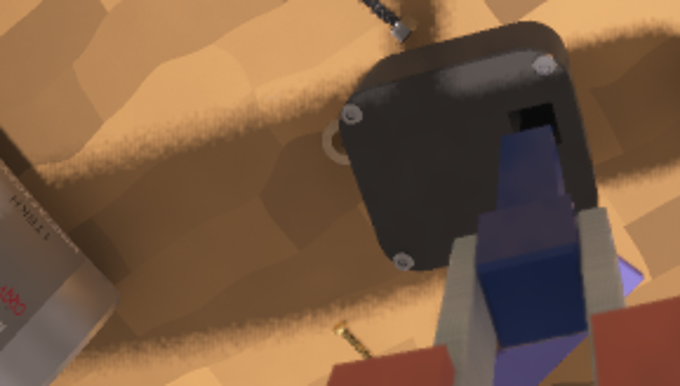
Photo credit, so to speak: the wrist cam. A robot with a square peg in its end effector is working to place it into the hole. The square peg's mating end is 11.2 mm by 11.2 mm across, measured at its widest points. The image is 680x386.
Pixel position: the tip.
(531, 153)
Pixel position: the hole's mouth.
(535, 128)
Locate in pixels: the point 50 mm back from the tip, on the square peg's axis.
(535, 254)
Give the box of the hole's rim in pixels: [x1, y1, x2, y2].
[507, 101, 562, 153]
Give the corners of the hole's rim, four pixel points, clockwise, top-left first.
(507, 112), (551, 101), (562, 143), (518, 153)
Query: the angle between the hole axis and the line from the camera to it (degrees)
18.9°
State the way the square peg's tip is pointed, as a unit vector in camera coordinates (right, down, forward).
[-0.02, -0.41, 0.91]
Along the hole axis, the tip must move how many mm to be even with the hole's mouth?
27.6 mm
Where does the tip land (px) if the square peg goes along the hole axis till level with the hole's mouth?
(532, 115)
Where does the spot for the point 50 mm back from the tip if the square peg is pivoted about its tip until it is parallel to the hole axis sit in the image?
(530, 259)
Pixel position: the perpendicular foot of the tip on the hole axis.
(534, 167)
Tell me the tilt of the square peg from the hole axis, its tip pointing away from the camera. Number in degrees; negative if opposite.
1.0
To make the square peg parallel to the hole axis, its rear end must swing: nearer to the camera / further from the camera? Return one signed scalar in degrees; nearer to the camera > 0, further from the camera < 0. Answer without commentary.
-1.0
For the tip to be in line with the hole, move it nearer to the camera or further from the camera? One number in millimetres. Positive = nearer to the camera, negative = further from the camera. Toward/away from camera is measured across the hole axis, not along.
-3.3
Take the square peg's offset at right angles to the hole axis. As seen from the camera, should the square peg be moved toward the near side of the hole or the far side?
far
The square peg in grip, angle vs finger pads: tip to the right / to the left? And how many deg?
left, 1.4°
